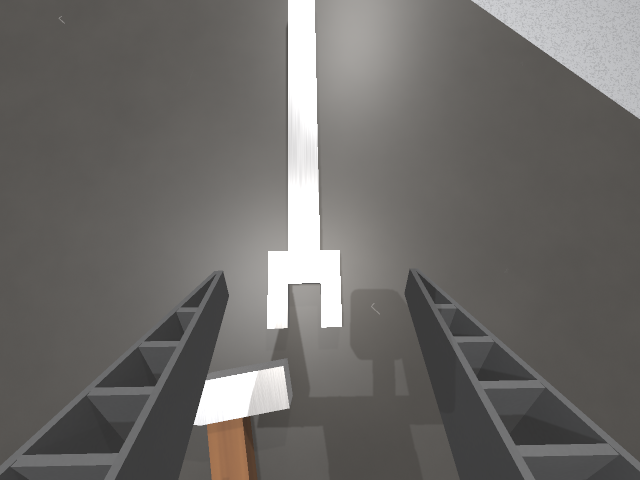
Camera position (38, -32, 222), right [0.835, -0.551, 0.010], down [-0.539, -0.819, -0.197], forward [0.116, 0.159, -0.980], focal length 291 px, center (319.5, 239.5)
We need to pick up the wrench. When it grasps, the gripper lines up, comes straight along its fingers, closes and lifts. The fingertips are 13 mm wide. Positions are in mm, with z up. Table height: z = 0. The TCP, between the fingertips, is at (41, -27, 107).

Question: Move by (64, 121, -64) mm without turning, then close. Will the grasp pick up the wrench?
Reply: No
